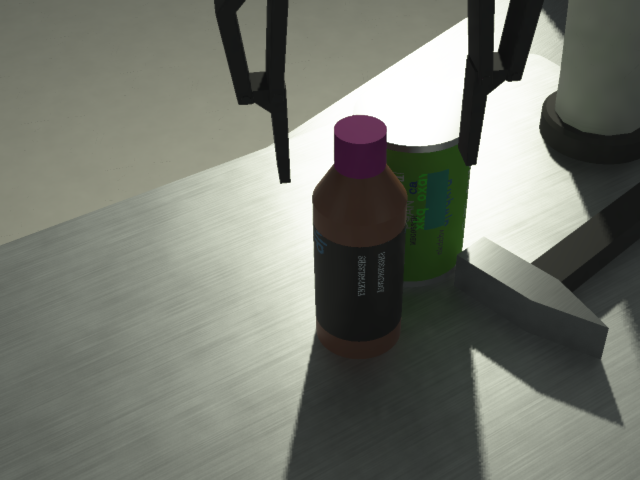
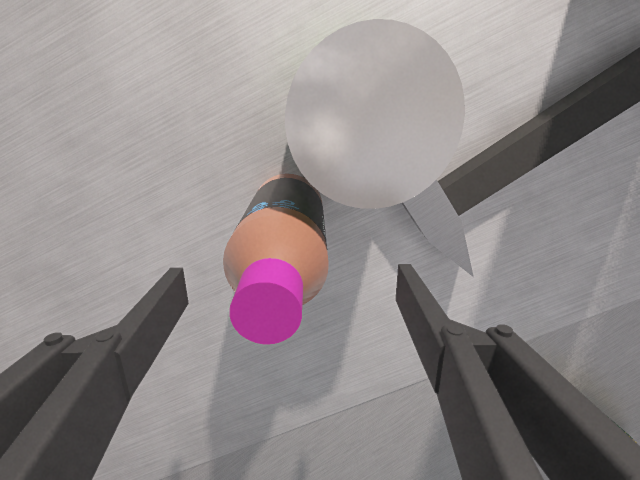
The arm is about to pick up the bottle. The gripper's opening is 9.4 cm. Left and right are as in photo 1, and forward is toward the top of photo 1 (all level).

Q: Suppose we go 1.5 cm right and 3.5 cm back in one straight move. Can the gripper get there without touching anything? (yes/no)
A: yes
